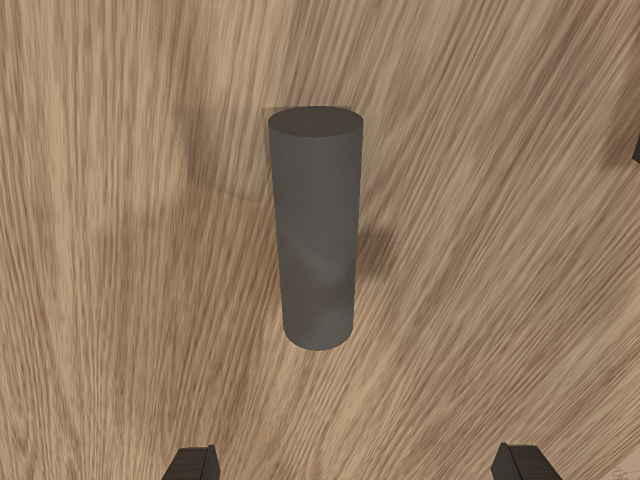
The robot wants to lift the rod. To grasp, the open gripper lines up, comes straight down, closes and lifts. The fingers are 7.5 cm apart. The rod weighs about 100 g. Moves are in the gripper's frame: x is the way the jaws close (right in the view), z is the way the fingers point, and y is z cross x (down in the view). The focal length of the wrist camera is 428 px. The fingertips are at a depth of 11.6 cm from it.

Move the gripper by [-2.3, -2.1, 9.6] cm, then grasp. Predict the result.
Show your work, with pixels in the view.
Open fingertips: [200, 212] and [374, 211]
Their height above the table: 2.0 cm
Way in: clear.
The fingers overlap it by 1.7 cm from their tips.
Width at the pads: 3.6 cm
Once gripped, the pads press on it about 5° from head-on.
Weight: about 100 g
Center of mass: [317, 237], 1.4 cm horizontally from the middle of where it's gripped
The pads can hold that.
Answer: It's held firmly, and lifts cleanly.
